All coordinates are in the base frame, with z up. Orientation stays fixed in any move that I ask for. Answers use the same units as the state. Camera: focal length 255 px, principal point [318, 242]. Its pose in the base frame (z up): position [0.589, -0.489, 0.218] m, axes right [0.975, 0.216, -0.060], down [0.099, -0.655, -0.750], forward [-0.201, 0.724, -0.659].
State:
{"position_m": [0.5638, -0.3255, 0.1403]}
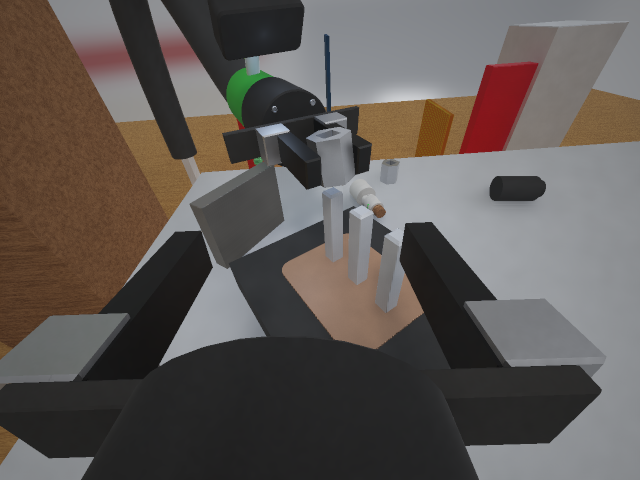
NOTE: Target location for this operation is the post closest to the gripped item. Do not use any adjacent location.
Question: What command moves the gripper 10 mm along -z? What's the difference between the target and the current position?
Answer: [0.0000, 0.0000, -0.0100]
